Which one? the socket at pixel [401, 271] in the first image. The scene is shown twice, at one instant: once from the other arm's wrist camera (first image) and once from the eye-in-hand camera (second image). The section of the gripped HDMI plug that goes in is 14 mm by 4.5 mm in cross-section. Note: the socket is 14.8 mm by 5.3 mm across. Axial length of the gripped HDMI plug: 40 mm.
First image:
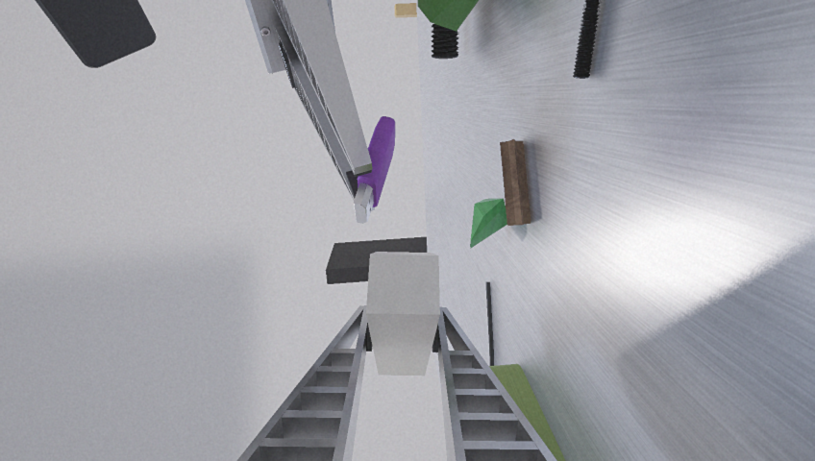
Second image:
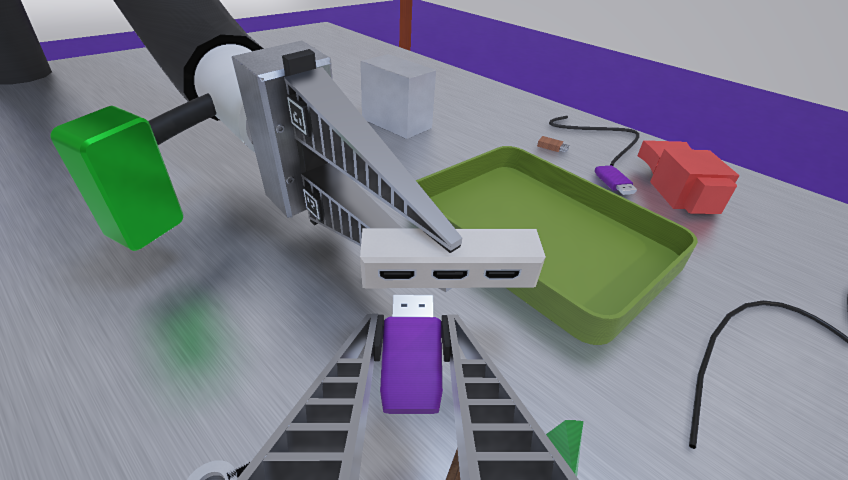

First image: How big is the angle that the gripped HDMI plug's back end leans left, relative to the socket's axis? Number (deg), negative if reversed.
-11.7
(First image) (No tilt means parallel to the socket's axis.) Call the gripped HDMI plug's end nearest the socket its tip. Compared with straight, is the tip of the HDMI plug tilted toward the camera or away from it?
The tip is tilted 2.8° away from the camera.
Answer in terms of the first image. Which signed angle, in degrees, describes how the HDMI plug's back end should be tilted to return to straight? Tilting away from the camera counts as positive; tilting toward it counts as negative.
+2.8°
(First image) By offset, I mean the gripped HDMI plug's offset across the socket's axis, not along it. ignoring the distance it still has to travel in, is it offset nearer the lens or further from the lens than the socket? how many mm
further from the lens, 6.7 mm
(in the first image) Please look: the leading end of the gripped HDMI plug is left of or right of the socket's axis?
left
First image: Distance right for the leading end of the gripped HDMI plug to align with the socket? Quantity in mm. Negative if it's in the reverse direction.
14.9
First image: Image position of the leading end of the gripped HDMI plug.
(360,214)
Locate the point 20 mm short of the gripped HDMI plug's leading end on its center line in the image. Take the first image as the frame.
(375,170)
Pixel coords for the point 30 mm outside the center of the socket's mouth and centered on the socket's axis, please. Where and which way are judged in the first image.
(403,194)
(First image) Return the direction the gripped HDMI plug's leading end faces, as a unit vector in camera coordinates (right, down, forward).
[-0.22, 0.85, -0.48]
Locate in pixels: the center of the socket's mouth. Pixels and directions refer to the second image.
(397,274)
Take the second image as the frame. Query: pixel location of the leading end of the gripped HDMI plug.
(413,297)
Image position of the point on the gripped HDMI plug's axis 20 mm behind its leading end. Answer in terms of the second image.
(412,350)
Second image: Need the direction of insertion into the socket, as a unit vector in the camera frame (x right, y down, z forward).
[-0.05, -0.68, 0.73]
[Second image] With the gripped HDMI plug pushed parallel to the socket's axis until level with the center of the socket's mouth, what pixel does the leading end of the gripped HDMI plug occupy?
(411,249)
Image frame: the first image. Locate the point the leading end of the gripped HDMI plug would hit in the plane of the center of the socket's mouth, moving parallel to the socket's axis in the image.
(355,277)
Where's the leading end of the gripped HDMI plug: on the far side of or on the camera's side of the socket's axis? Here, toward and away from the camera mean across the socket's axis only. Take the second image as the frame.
camera's side
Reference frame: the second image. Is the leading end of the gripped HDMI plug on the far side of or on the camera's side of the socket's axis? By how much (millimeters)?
15.2 mm to the camera's side
